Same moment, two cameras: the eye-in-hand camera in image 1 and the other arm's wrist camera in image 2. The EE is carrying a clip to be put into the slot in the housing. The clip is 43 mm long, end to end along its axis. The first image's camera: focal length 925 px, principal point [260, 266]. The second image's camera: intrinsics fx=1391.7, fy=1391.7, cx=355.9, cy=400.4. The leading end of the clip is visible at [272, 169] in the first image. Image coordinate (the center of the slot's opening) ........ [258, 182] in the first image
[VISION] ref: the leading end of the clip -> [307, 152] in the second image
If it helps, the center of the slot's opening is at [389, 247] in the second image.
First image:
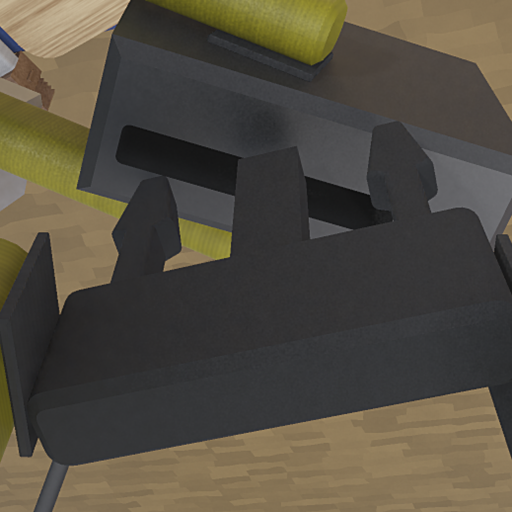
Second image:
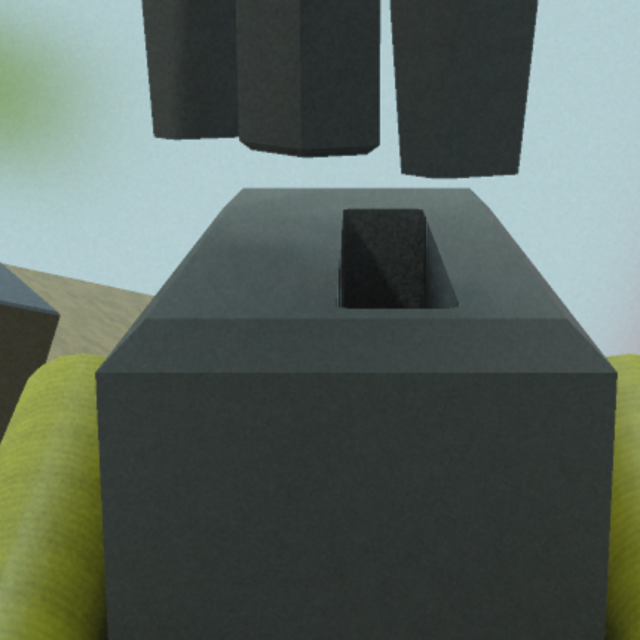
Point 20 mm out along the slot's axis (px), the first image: [255, 263]
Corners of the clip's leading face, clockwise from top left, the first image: [138, 181], [401, 119], [408, 157], [150, 216]
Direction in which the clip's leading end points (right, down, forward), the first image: [0.01, -0.50, 0.87]
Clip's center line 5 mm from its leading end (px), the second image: [307, 56]
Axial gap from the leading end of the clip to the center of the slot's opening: 5.0 mm
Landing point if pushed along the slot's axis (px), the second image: [308, 246]
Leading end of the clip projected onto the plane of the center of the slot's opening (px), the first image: [272, 152]

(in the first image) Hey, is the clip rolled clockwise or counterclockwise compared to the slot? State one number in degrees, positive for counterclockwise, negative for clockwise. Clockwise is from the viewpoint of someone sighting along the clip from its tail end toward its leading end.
32

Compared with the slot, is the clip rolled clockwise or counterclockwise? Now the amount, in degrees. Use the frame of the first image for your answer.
Counterclockwise, 32 degrees

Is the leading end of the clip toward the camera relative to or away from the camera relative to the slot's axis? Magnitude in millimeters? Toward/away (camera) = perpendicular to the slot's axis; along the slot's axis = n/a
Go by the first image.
Toward, 4.1 mm

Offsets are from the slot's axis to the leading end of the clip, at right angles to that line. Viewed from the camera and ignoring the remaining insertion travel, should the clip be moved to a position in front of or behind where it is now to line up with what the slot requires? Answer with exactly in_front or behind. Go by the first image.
behind

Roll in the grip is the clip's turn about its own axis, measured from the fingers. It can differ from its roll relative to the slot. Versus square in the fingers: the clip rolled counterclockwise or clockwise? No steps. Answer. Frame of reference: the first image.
Counterclockwise

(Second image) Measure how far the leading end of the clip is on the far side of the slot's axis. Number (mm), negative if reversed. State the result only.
0.5

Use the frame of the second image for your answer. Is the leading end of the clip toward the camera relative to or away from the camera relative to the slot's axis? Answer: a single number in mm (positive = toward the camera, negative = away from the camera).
-0.5
